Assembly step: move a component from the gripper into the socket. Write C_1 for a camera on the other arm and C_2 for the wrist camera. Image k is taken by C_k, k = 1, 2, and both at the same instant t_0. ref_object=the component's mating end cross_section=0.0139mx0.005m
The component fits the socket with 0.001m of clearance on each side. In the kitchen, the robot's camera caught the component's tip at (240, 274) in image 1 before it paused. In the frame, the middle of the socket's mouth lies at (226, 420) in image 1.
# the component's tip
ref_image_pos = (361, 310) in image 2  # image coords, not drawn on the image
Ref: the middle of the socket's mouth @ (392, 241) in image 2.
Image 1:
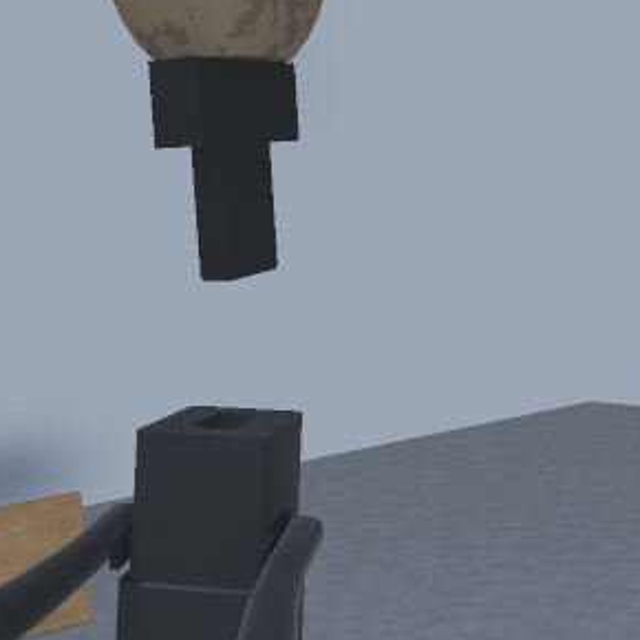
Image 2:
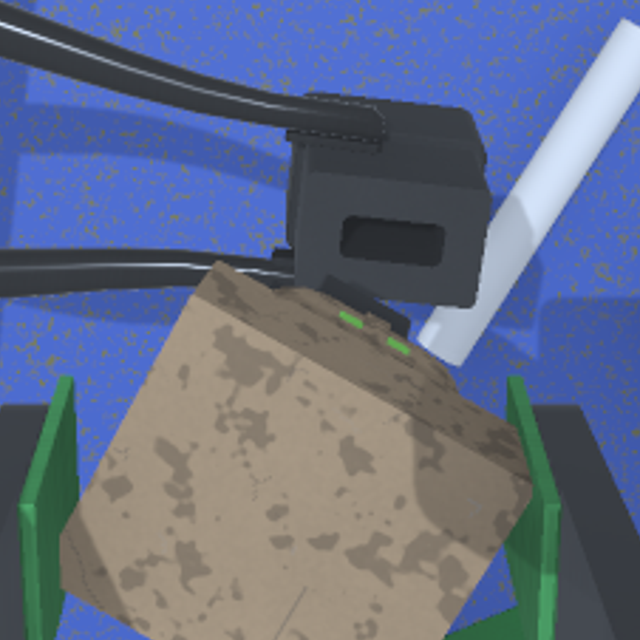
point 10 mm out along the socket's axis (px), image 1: (229, 355)
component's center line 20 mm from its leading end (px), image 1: (231, 142)
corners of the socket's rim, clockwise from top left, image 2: (343, 214), (447, 225), (440, 267), (338, 256)
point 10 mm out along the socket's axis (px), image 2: (396, 264)
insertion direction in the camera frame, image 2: [0.00, -0.30, 0.95]
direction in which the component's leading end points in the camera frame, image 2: [0.14, -0.21, 0.97]
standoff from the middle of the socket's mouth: 22.8 mm
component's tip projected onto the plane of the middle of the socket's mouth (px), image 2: (355, 253)
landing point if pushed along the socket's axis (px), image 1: (233, 426)
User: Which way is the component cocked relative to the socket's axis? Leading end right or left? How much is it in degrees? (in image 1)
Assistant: 6° right
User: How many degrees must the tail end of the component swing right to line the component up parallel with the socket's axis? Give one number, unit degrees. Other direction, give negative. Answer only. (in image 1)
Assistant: 6
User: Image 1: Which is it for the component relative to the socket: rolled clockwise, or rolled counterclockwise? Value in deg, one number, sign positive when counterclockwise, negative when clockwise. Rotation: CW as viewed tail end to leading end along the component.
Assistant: -21
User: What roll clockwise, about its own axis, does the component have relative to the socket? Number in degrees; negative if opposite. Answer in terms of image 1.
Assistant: 21
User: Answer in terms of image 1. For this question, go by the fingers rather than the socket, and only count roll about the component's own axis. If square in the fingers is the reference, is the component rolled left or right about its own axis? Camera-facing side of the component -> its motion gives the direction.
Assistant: left
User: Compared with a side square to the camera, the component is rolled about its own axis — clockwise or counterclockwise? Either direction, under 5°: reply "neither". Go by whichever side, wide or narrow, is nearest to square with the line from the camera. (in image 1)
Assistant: clockwise
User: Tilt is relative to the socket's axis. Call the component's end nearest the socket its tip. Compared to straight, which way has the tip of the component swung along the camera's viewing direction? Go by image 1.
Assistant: Away from the camera
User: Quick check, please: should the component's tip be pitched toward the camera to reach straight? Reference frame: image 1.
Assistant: Yes
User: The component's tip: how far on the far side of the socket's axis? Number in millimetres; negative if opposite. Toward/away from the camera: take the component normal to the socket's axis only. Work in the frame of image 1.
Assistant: -5.8
